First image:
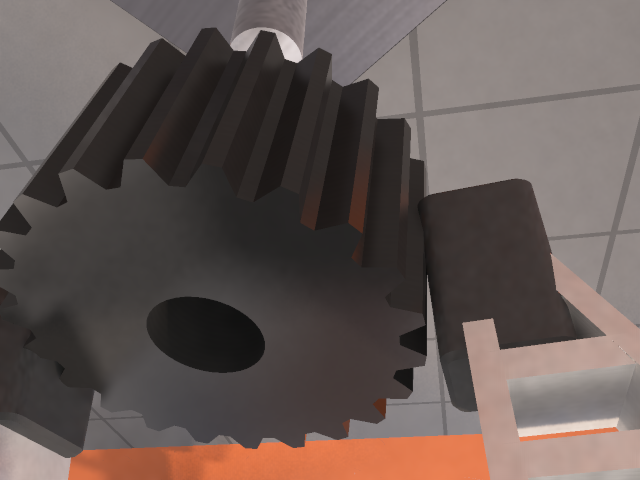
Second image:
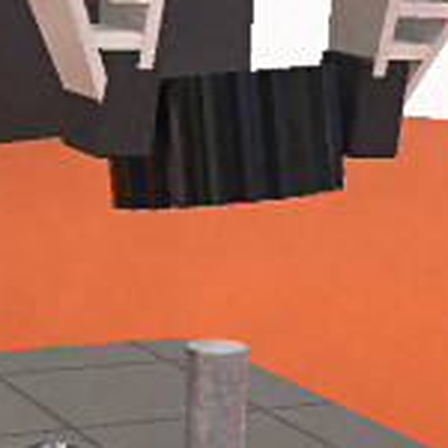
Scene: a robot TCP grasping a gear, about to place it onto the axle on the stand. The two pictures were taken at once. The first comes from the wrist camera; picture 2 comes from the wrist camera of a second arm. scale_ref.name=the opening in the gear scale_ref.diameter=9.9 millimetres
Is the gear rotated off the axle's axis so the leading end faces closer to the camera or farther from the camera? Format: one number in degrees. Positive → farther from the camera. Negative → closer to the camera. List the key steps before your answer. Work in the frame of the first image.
If it were straight, the gear would be seen about 46° from end-on
It's seen about 41° from end-on
Its back end leans 46 - 41 = 5° closer to the camera, so its leading end points farther from the camera
Answer: 5
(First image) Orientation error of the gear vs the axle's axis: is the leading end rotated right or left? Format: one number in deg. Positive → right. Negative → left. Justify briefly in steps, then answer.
Leading end at [252, 192]
10 mm back along its center line: [230, 260]
If it were straight, that would be at [241, 269]
The difference has a component of 12.6 px left
At about 10.87 px/mm, that's 12.6 / 10.87 = 1.2 mm
Its back end leans asin(1.2 / 10) = 7° that way, so its leading end points right
Answer: 7
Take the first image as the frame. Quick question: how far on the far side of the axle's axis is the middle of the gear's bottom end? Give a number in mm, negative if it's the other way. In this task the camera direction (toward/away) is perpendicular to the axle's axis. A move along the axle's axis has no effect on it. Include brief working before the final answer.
The first image: leading end at [252, 192], axle at [264, 60]
The second image: leading end at [228, 197], axle at [217, 346]
Let g be the gap along the axis, d the offset away from the first image's camera, and s the offset to the right in the first image
s ≈ 0.7 mm
In the first image it looks 13.2 mm out along the axis: 0.57 g + 0.82 d - 0.01 s = 13.2
In the second image it looks 22.9 mm out along the axis: 0.97 g - 0.23 d + 0.04 s = 22.9
Solving: g = 23.5 mm, d = -0.2 mm
Answer: -0.2
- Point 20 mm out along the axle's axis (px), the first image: [248, 169]
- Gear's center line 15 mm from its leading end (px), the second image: [219, 99]
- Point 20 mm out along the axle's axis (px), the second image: [223, 219]
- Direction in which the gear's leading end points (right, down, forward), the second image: [0.10, 0.99, 0.08]
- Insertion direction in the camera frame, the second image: [-0.02, 0.98, 0.17]
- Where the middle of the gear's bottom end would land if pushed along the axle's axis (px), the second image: [221, 345]
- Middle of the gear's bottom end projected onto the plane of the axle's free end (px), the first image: [270, 59]
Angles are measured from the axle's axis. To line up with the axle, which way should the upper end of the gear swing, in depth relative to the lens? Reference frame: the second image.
Toward the lens
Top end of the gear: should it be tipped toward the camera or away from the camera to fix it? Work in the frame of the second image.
toward
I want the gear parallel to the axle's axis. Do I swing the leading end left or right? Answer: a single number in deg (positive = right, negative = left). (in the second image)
-7
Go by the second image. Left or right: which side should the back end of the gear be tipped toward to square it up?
Right
